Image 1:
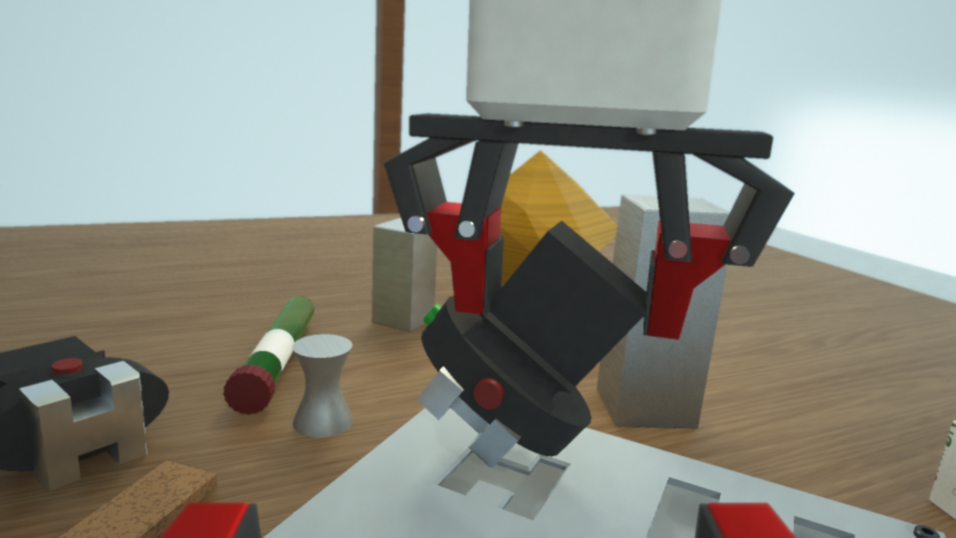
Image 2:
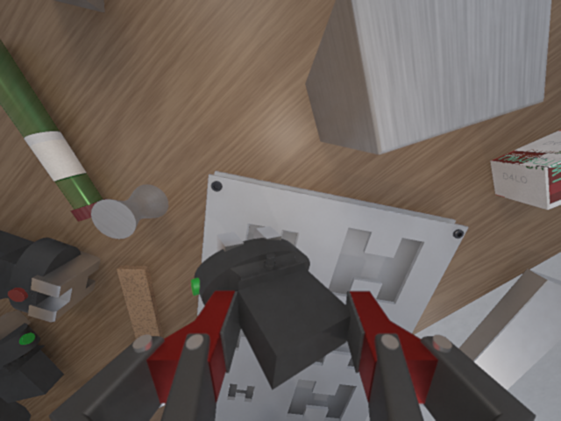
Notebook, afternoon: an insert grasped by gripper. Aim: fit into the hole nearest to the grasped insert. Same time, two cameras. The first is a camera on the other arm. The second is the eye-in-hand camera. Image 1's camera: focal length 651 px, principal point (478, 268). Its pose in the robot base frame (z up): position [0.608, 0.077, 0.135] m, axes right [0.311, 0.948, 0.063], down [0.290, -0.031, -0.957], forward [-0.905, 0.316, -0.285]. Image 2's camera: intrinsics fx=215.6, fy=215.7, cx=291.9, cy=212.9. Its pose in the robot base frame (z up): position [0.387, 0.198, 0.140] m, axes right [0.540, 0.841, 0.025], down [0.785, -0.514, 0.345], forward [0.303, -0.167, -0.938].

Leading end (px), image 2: (243, 253)
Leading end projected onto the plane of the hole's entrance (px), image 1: (468, 452)

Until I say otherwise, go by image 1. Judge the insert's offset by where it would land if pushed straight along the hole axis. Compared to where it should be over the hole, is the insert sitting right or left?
left

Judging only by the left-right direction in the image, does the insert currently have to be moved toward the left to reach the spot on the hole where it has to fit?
No

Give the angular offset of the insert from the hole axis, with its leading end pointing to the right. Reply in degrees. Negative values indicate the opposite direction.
-31

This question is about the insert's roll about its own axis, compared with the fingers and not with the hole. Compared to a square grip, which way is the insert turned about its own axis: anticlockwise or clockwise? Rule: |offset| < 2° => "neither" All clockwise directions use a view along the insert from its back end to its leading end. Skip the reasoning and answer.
Clockwise
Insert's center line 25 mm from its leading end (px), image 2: (262, 277)
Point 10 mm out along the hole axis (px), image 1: (506, 445)
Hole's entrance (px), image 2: (269, 250)

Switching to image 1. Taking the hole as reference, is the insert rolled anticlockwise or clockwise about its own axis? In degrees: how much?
Anticlockwise, 5°

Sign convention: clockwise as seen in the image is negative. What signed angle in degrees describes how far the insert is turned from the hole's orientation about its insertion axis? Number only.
5
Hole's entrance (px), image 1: (504, 473)
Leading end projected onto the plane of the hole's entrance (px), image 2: (247, 241)
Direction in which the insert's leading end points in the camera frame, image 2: [-0.56, -0.36, 0.75]
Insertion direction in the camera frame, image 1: [-0.06, 0.96, 0.28]

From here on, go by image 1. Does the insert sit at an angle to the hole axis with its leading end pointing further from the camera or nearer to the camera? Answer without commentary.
Further

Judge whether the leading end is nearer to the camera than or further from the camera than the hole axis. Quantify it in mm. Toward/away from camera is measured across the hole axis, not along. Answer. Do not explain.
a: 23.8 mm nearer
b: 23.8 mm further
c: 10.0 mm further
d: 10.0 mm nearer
c

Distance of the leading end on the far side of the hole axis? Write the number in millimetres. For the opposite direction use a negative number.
10.0
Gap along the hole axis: 15.1 mm
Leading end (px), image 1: (471, 412)
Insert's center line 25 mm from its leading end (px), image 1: (515, 362)

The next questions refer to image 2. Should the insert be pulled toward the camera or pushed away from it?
pushed

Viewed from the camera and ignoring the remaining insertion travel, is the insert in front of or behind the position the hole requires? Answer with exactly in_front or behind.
in_front
